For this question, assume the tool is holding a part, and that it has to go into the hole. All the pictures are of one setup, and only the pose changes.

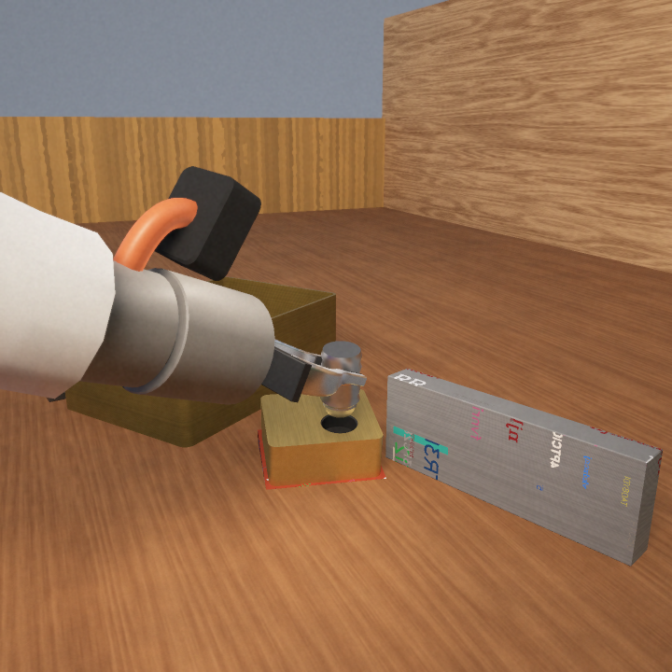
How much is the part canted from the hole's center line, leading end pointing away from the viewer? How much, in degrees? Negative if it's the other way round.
0
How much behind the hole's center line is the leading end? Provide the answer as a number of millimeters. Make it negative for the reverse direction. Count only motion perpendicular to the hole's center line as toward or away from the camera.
0
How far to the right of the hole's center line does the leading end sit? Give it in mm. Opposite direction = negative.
0
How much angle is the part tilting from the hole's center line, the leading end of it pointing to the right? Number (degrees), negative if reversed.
0
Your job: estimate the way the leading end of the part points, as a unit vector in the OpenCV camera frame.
[-0.03, 0.90, 0.43]

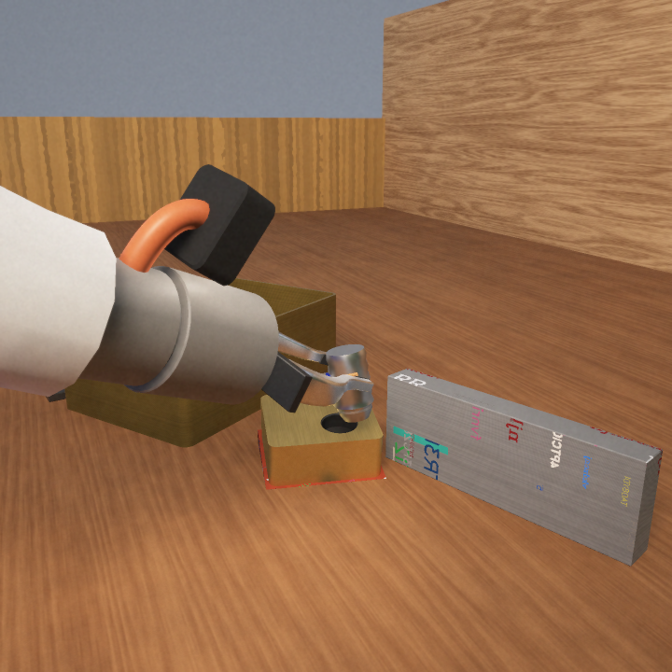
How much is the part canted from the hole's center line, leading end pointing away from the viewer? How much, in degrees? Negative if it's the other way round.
-11
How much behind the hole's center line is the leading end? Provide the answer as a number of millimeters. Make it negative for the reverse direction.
-11
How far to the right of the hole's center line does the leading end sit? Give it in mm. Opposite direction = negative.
+11
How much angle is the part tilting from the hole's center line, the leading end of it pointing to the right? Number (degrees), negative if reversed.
+11
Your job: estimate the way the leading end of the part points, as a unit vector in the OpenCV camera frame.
[0.16, 0.96, 0.24]

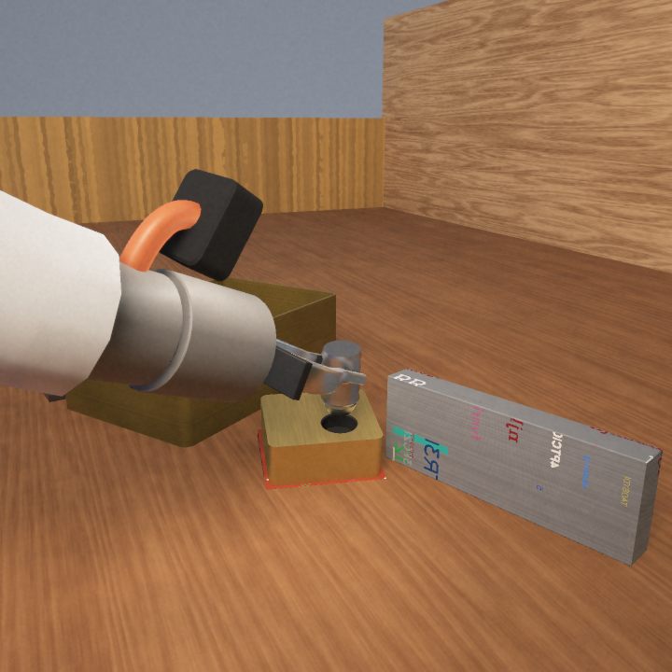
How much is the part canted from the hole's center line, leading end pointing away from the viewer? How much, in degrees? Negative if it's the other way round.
0
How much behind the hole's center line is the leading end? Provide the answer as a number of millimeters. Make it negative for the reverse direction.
+7
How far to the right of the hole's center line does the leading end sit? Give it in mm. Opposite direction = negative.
0
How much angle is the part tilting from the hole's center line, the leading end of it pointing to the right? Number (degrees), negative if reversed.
0
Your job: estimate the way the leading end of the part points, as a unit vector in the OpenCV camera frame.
[-0.03, 0.90, 0.43]

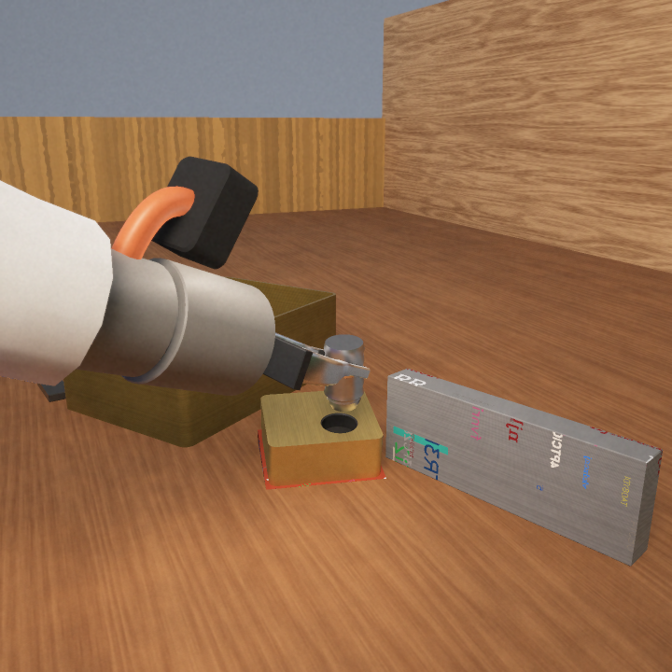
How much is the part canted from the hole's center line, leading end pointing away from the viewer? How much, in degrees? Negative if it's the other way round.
-1
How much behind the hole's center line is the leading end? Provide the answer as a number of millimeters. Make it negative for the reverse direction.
0
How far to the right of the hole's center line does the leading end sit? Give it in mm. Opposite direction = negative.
+3
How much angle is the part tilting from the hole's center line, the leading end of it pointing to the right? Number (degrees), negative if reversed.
+2
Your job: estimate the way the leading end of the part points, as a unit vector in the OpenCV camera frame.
[0.00, 0.91, 0.41]

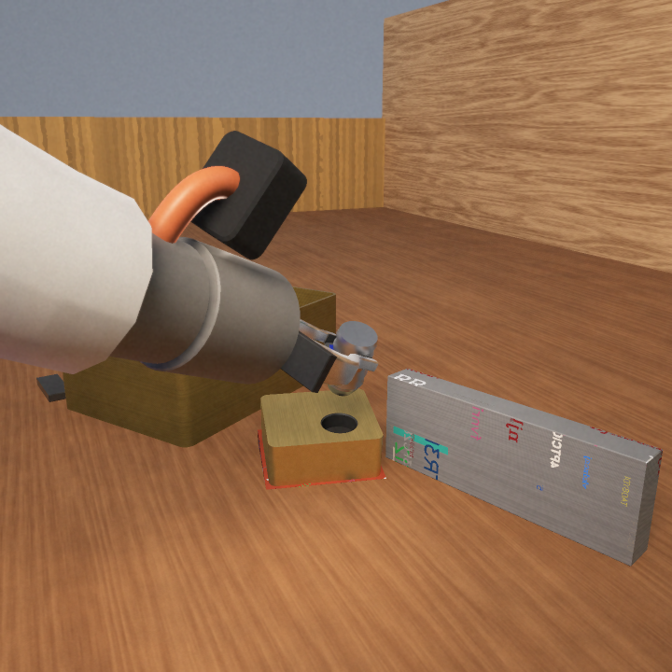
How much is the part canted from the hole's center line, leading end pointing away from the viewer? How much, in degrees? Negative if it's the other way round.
+13
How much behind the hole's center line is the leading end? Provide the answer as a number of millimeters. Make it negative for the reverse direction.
0
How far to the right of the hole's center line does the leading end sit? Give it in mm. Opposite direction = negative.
0
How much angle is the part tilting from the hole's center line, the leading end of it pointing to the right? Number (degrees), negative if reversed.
-13
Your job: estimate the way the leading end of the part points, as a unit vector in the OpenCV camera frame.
[-0.24, 0.75, 0.61]

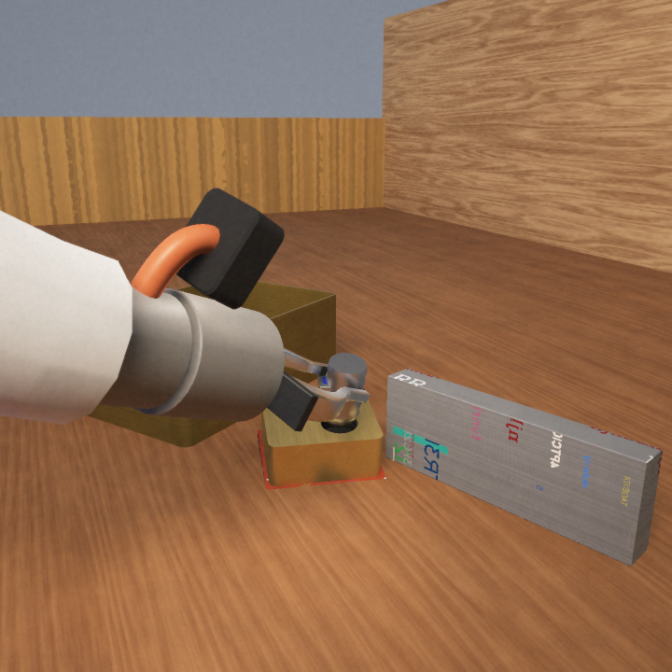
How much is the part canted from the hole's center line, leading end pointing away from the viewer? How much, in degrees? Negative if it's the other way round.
+5
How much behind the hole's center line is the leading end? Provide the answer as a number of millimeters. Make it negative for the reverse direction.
+2
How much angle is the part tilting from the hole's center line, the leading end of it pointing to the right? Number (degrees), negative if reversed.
-5
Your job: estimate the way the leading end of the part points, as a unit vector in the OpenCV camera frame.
[-0.12, 0.85, 0.51]

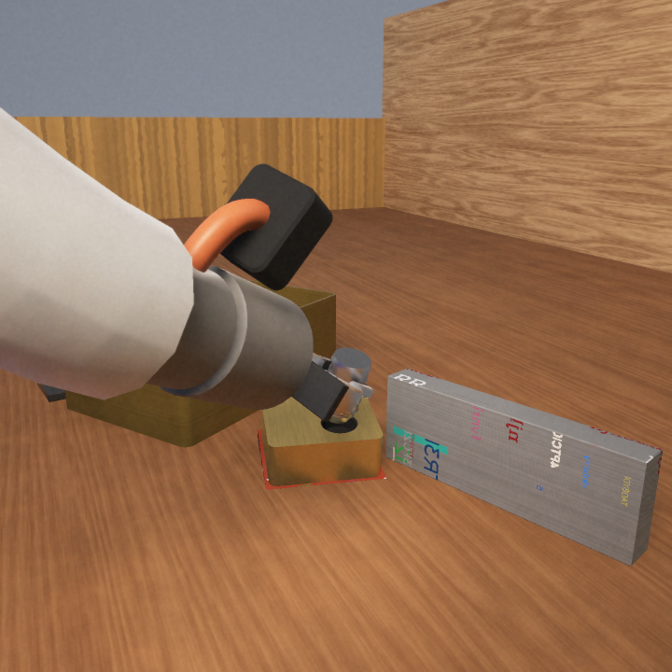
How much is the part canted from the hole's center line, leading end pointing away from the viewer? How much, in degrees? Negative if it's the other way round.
+3
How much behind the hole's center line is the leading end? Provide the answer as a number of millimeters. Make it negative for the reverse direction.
-4
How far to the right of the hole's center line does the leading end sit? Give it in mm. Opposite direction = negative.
-2
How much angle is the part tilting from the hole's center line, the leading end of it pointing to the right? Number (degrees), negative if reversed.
-12
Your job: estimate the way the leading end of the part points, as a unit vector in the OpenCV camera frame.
[-0.23, 0.85, 0.48]
